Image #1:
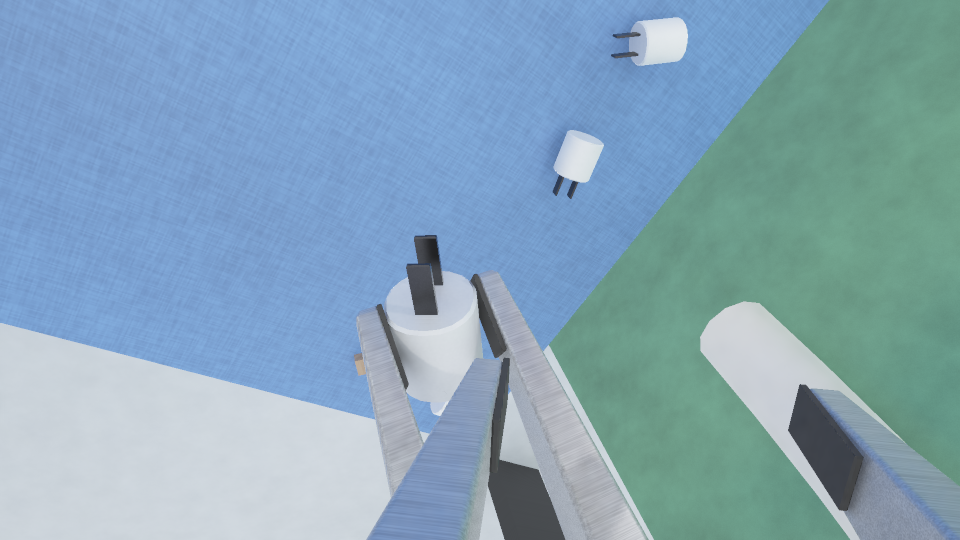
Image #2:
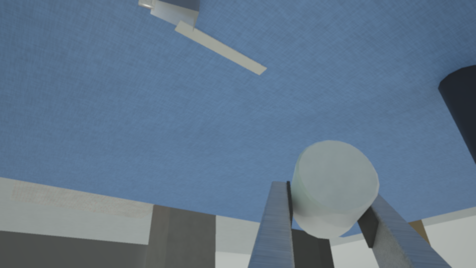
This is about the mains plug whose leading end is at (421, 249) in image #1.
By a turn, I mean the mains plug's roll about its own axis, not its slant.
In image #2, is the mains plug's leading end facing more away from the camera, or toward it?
away
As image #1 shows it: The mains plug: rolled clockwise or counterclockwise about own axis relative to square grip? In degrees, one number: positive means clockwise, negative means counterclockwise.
27
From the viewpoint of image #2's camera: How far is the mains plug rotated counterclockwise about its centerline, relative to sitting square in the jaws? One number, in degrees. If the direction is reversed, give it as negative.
27
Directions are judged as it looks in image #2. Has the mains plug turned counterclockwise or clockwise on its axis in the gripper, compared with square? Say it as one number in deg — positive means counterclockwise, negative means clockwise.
27
